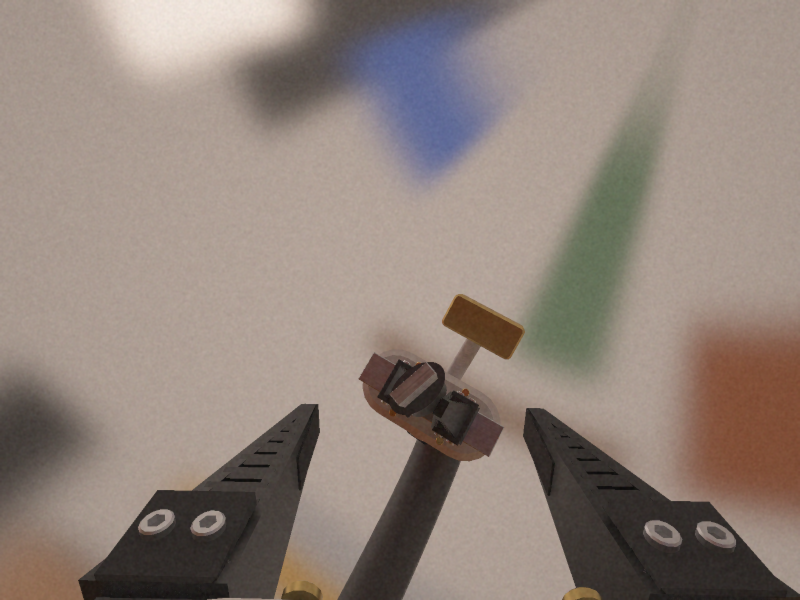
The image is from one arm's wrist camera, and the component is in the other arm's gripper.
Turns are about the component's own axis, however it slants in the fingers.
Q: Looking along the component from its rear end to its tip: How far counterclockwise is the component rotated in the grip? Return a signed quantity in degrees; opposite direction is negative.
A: 20

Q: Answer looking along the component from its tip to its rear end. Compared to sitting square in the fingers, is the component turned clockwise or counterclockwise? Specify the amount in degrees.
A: Clockwise, 20°

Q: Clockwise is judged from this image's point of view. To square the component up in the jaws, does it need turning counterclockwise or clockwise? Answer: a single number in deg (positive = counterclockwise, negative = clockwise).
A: 20

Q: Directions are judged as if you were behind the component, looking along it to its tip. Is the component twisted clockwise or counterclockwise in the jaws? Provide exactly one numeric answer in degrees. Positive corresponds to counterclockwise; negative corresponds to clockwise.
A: 20
